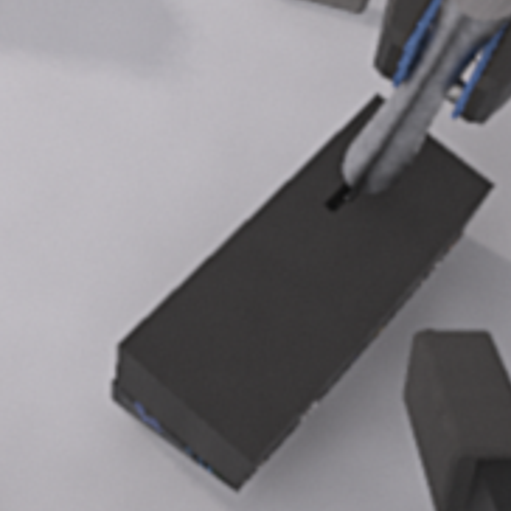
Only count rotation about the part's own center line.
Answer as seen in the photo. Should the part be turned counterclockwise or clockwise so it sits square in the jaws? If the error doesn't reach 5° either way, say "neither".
counterclockwise
